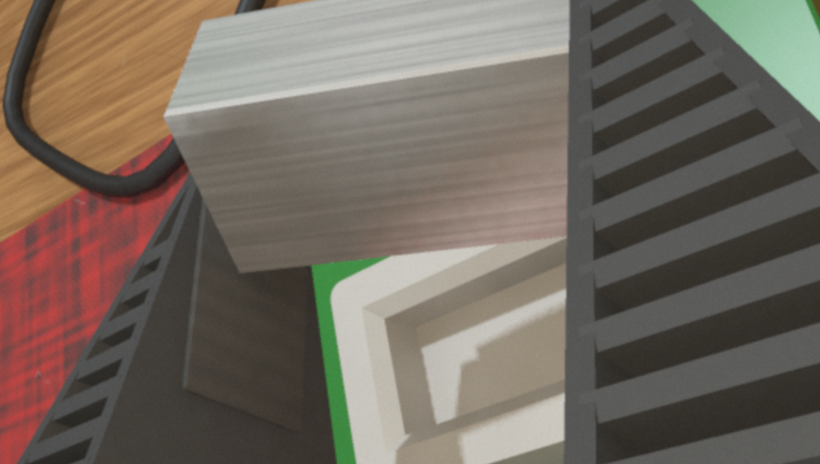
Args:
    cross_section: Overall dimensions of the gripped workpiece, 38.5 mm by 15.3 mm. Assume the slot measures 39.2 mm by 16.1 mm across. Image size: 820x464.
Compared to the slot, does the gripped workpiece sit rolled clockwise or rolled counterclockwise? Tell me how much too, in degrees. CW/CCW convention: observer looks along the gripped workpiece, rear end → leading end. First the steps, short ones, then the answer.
Across its leading end, its midline runs from (254,224) to (623,178)
Matched to the slot, that would run from (252,231) to (622,170)
So it's rolled about 3° clockwise
Answer: clockwise, 3°

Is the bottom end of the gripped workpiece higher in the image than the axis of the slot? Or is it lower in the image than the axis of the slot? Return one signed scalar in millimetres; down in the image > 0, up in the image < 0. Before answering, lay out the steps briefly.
Leading end at (430,202), slot at (511,322)
Gap along the axis ≈ 20.5 mm
Pushed straight in, it lands at (531,247)
Its miss has a component of 77.8 px up in the image
Scale that way ≈ 8.45 px/mm
Offset = 77.8 / 8.45 = 9.2 mm
Answer: -9.2

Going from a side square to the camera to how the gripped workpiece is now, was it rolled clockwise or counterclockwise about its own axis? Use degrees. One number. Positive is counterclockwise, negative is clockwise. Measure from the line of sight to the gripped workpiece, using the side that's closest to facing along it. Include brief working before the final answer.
Across its leading end, its midline runs from (254,224) to (623,178)
Square to the camera, that would run from (251,250) to (615,152)
So it's rolled about 12° clockwise
Answer: -12

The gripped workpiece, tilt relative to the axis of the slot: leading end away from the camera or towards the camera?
away

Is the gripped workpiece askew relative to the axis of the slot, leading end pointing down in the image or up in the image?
down

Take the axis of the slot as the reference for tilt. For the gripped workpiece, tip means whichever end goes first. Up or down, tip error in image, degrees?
Down 36°
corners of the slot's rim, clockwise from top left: (374,316), (644,195), (687,331), (395,434)
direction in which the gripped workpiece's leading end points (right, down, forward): [0.24, 0.69, 0.68]
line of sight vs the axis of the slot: 33°
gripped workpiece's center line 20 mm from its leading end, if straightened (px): (294,142)
